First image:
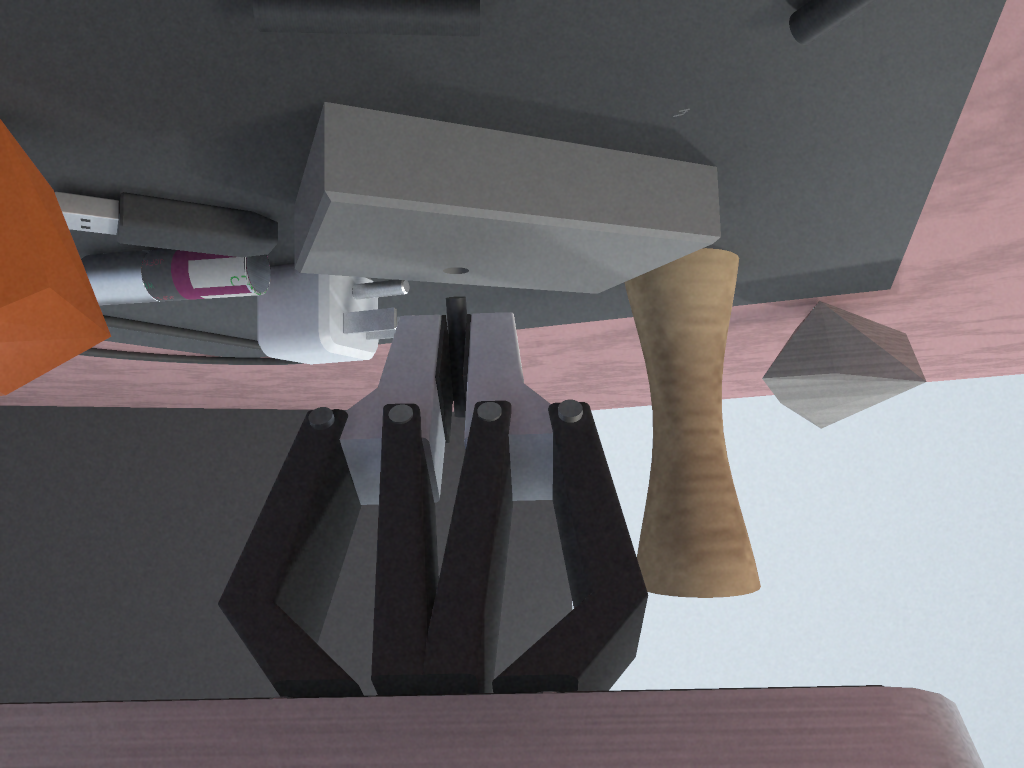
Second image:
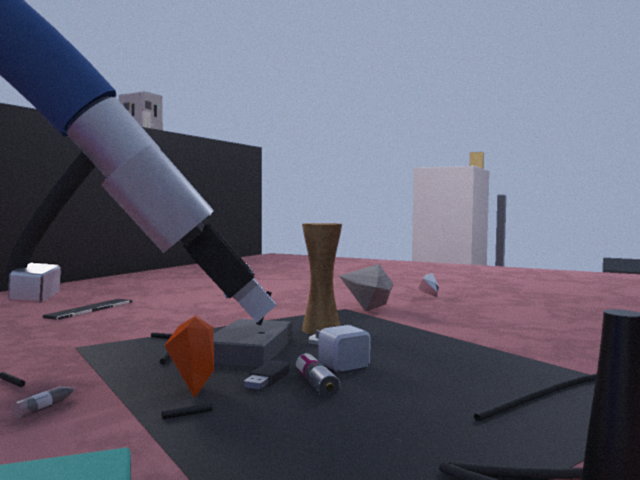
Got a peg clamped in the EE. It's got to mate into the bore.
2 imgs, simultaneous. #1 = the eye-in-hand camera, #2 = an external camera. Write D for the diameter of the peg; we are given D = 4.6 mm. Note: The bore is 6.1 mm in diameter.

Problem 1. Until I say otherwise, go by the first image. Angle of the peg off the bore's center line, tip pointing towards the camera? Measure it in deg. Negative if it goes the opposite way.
18
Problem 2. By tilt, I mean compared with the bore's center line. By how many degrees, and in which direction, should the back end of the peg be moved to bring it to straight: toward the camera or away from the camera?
18°, toward the camera
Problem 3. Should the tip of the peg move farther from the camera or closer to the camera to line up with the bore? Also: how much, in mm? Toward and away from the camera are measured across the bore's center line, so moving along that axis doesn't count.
Farther, 2.3 mm
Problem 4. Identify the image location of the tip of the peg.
(455, 297)
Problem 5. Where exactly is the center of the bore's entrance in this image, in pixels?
(456, 270)
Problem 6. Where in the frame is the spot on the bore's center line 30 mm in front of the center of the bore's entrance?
(458, 399)
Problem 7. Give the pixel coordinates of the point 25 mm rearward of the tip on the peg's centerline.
(463, 403)
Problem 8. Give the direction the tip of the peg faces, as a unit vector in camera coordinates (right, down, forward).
[-0.05, -0.97, -0.22]
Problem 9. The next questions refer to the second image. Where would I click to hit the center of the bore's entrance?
(261, 332)
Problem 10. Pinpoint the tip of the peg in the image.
(258, 324)
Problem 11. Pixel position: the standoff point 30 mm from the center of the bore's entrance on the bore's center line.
(261, 296)
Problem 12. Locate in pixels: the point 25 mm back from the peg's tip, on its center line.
(268, 295)
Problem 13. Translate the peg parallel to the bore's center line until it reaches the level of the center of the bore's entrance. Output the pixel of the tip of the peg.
(258, 332)
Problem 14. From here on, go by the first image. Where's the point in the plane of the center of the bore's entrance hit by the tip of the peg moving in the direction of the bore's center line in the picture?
(455, 268)
